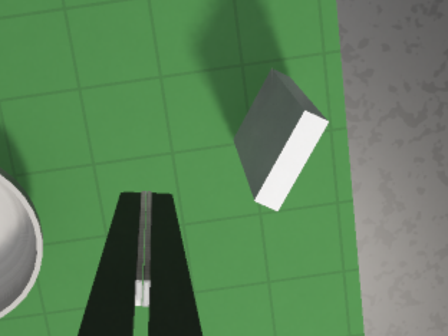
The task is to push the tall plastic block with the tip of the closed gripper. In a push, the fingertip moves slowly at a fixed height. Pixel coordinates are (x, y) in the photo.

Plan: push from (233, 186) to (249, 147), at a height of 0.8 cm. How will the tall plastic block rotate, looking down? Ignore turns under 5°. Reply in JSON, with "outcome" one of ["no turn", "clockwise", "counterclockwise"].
{"outcome": "no turn"}
